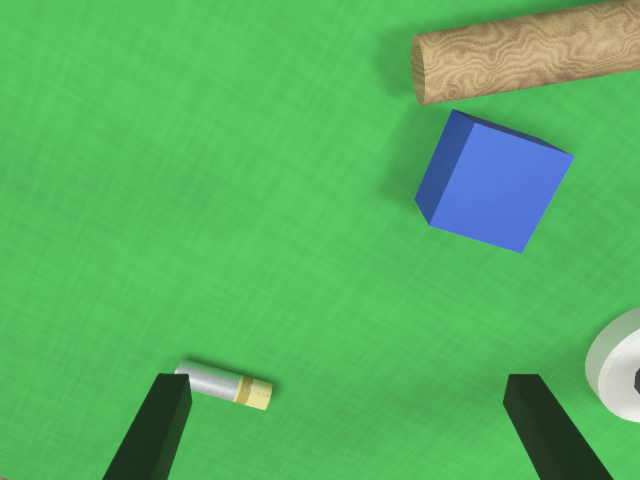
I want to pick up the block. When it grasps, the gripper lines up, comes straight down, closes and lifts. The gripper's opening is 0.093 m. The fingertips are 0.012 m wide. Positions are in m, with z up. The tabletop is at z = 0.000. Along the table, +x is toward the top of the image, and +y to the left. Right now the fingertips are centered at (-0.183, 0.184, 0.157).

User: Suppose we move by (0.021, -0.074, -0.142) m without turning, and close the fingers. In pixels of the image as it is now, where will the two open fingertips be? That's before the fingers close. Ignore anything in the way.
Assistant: (383, 177) and (551, 178)

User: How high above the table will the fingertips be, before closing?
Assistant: 0.015 m

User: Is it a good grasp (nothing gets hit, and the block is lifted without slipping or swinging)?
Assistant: Yes.
